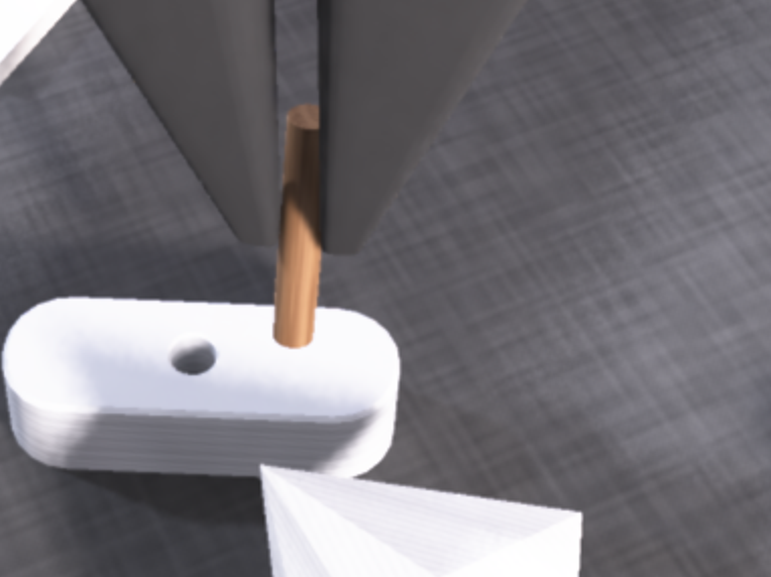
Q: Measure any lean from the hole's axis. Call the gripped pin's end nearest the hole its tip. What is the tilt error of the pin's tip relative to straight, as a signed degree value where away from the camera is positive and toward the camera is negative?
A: -15.1°

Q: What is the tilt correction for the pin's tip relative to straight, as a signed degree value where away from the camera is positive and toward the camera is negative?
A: +15.1°

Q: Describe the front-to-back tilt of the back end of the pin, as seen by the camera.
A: Leaning away from the camera

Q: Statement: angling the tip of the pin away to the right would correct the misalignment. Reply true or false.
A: true

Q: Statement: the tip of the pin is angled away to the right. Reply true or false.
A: false

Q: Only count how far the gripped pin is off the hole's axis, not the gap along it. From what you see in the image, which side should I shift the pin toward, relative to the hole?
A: The left

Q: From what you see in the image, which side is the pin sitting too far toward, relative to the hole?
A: The right

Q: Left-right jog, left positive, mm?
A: 12 mm

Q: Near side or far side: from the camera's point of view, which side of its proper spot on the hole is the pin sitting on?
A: Near side

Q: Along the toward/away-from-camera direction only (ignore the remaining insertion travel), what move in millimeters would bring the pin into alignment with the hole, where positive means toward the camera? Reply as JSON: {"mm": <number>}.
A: {"mm": -4}
